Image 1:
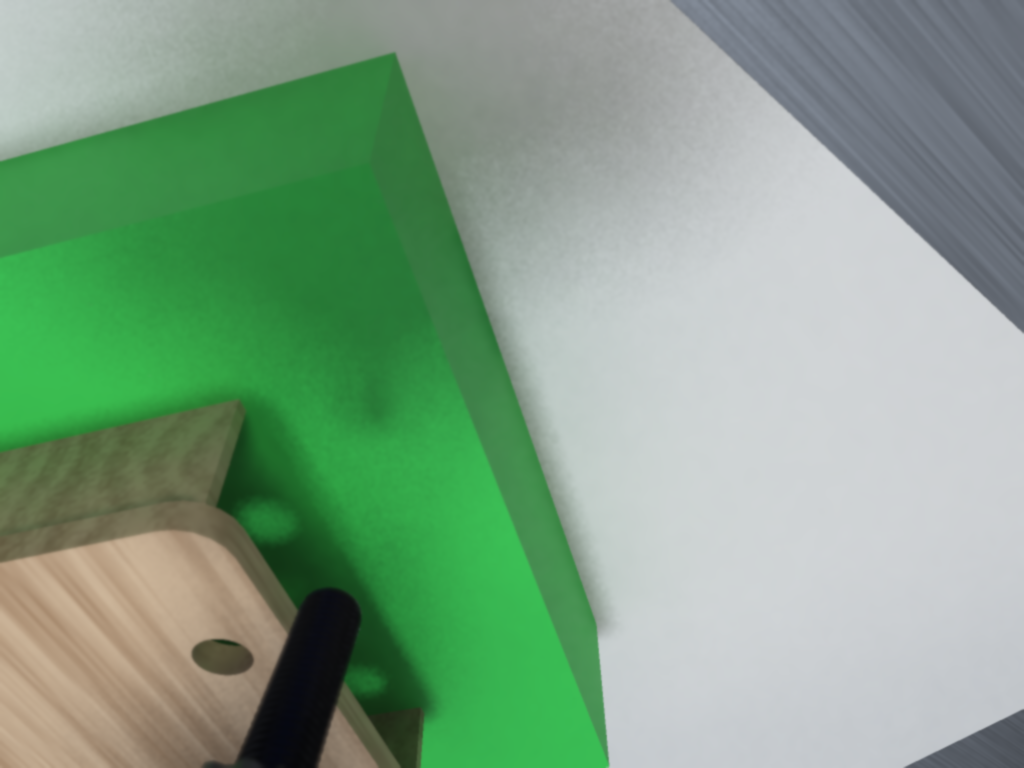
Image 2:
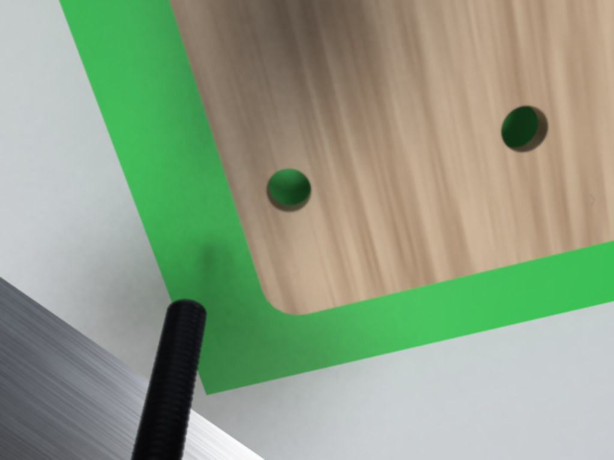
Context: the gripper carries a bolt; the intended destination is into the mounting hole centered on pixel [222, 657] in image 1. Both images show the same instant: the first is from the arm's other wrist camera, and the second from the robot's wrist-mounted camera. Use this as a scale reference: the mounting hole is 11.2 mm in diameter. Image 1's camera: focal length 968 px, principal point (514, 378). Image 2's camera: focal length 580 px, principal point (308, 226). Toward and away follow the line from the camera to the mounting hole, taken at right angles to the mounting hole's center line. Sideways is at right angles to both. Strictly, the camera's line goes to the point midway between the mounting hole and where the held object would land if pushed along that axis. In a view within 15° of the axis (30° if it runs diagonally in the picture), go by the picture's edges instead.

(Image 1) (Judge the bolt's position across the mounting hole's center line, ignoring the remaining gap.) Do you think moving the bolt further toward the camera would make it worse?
Yes

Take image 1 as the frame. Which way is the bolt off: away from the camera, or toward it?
toward

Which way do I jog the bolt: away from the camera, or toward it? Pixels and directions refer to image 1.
away

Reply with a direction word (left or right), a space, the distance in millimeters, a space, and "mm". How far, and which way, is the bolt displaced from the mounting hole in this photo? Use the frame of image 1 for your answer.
right 16.0 mm

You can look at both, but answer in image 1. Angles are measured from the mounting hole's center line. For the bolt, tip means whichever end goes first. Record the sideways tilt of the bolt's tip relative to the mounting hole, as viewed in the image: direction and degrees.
Right, 7°

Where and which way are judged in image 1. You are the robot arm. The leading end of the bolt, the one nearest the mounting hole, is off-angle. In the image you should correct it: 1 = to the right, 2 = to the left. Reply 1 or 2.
2

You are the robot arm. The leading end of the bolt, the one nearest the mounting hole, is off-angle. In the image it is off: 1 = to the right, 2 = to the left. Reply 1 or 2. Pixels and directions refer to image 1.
1

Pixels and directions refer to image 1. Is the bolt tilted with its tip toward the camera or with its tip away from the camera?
It's tilted 20° with its tip away from the camera.

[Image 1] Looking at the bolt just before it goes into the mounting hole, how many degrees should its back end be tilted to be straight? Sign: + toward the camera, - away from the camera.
-20°
